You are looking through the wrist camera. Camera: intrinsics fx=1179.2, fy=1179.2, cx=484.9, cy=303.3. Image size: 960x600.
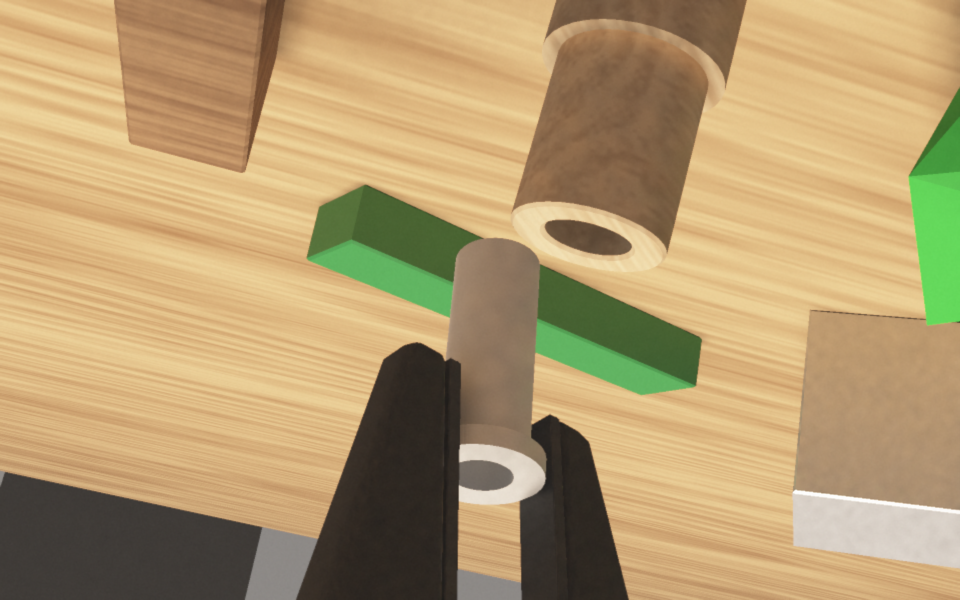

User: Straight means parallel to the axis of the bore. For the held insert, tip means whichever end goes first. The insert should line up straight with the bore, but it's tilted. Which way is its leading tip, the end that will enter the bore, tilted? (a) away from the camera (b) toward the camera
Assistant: a
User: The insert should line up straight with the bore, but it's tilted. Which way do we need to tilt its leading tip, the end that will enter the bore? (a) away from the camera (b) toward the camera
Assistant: b
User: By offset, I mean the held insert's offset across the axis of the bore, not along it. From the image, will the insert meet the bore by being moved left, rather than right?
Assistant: No
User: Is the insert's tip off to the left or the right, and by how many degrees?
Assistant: The left, 10°
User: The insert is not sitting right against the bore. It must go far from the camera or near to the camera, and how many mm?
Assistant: Far from the camera, by 13.9 mm.
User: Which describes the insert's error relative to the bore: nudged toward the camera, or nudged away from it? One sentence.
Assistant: It's nudged toward the camera.
